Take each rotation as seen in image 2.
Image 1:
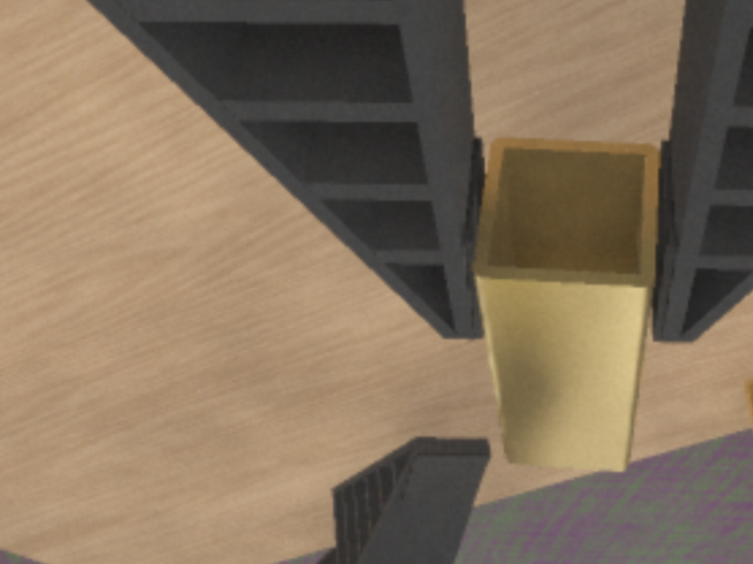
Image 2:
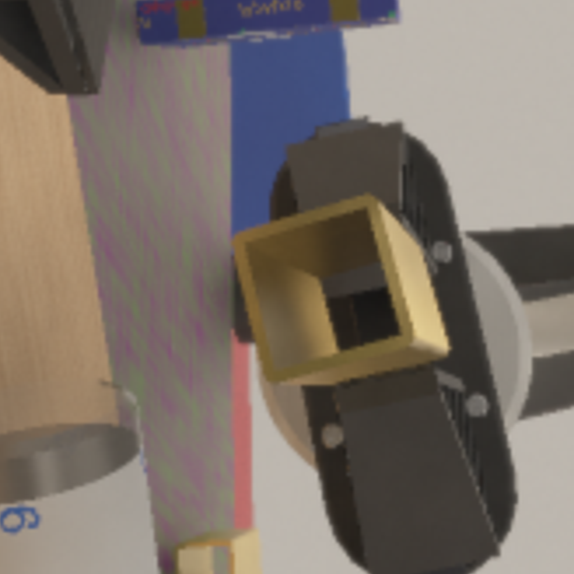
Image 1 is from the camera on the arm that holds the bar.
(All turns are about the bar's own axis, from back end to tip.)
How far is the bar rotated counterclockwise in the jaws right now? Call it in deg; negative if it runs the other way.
+3
